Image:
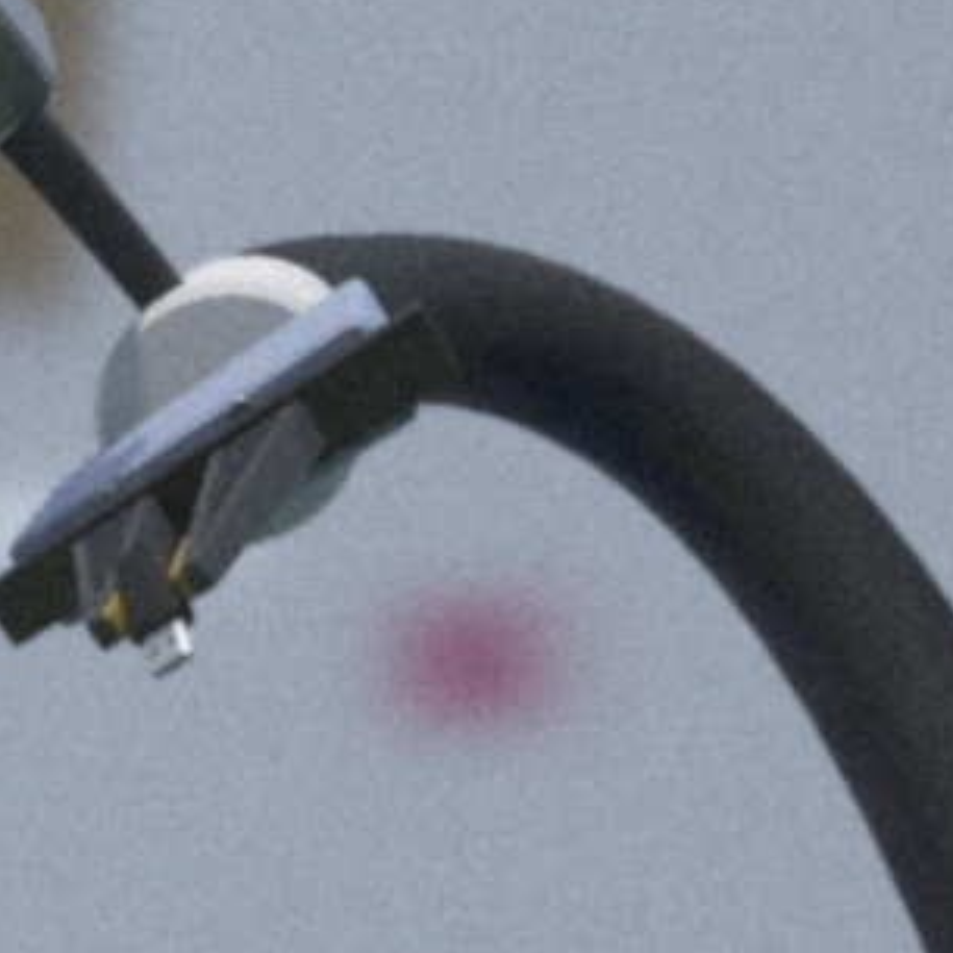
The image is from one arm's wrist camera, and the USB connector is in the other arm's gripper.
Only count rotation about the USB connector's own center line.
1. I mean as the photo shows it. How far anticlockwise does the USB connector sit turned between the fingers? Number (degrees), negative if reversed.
7
